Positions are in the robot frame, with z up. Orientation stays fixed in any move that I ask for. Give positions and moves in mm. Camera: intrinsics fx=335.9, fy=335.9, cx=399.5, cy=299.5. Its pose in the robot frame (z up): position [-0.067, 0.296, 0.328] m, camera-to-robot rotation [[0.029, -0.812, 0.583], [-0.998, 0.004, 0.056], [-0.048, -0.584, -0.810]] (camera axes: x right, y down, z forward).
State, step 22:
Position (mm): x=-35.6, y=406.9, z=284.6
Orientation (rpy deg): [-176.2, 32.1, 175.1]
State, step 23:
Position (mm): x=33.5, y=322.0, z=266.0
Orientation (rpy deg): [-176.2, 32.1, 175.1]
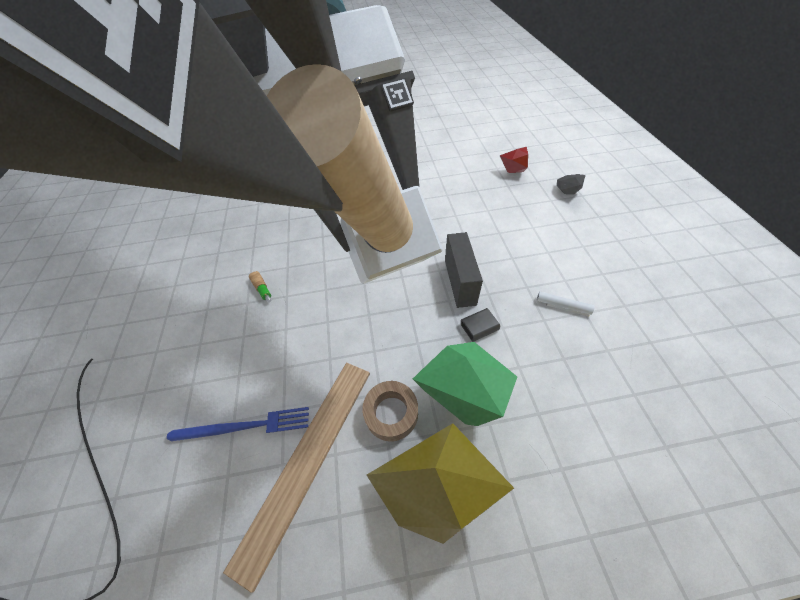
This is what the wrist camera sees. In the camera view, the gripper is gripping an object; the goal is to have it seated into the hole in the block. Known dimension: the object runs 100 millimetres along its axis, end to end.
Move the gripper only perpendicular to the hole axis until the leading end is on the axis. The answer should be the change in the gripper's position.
x=1.6, y=-0.2, z=1.1

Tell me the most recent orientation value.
[-176.2, 32.1, 175.1]

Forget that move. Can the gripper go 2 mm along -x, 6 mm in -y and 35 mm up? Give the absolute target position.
x=31.5, y=316.0, z=301.0
